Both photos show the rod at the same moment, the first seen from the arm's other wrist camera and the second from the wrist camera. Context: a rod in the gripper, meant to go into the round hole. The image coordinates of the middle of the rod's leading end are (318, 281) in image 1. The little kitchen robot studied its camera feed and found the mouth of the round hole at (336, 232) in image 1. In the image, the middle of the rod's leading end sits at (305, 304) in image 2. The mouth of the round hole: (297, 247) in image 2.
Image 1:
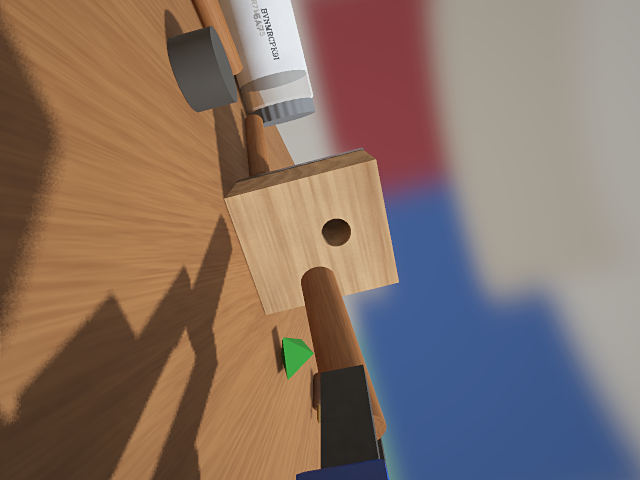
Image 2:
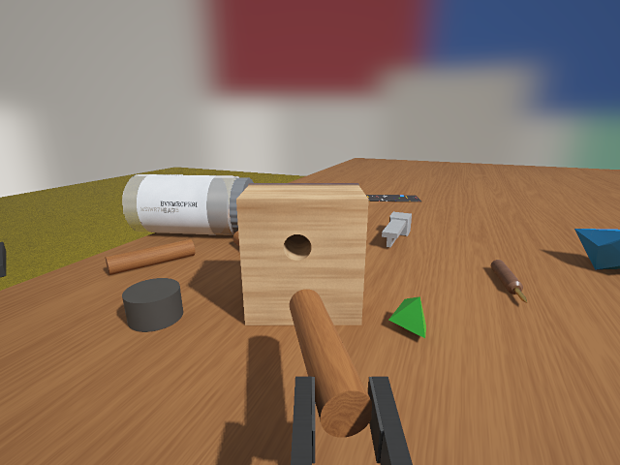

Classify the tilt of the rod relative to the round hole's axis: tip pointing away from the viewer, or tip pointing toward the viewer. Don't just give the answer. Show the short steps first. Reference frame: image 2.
Tip at (305, 304)
50 mm back along its center line: (331, 371)
If it were straight, that would be at (303, 382)
The difference has a component of 10.2 px toward the viewer
At about 2.46 px/mm, that's 10.2 / 2.46 = 4.1 mm
Its rear end leans asin(4.1 / 50) = 5° that way, so its tip points away from the viewer
Answer: Away
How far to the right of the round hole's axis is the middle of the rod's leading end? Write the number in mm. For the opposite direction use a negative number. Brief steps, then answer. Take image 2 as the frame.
Tip at (305, 304), round hole at (297, 247)
Gap along the axis ≈ 39.5 mm
Pushed straight in, it lands at (306, 268)
Its miss has a component of 10.0 px to the right
Scale that way ≈ 1.74 px/mm
Offset = 10.0 / 1.74 = 5.7 mm
Answer: 5.7
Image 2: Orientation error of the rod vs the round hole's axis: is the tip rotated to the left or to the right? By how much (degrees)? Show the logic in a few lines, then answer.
Tip at (305, 304)
50 mm back along its center line: (331, 371)
If it were straight, that would be at (303, 382)
The difference has a component of 26.7 px to the right
At about 3.03 px/mm, that's 26.7 / 3.03 = 8.8 mm
Its rear end leans asin(8.8 / 50) = 10° that way, so its tip points to the left
Answer: 10° left
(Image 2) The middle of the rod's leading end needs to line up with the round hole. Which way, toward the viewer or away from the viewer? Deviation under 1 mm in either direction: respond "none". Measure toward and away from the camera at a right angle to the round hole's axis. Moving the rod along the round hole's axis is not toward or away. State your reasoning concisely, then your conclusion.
Image 2: tip at (305, 304), round hole at (297, 247)
Image 1: tip at (318, 281), round hole at (336, 232)
Let g be the gap along the axis, d the offset away from image 2's camera, and s the offset to the right in image 2
s ≈ 5.7 mm
In image 2 it looks 26.1 mm out along the axis: 0.36 g + 0.93 d - 0.04 s = 26.1
In image 1 it looks -13.3 mm across the axis (right is positive): -1.0 d - 0.09 s = -13.3
Solving: g = 40.1 mm, d = 12.8 mm
Answer: Toward
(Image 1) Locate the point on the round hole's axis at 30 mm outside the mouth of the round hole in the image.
(342, 255)
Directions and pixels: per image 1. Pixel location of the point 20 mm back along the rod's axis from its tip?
(326, 311)
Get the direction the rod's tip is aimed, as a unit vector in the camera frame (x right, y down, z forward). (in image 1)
[-0.17, -0.50, 0.85]
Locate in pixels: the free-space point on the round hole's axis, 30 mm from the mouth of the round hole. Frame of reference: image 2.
(295, 270)
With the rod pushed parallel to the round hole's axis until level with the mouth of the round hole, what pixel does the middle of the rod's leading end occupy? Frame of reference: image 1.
(314, 246)
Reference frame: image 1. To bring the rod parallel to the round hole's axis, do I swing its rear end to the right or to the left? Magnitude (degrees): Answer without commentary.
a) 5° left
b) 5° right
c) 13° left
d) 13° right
a
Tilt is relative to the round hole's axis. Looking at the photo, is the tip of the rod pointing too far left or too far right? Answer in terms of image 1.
It's pointing too far left.
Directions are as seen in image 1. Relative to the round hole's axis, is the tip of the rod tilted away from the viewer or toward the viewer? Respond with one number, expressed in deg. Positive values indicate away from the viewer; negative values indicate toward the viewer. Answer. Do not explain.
-10
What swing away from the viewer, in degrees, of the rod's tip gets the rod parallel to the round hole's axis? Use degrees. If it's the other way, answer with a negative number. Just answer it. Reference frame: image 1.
10
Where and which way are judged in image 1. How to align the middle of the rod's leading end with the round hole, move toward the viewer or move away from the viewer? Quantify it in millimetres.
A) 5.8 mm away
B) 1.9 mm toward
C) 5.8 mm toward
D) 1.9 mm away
C
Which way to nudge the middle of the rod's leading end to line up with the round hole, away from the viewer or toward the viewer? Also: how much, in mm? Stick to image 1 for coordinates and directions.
5.8 mm toward
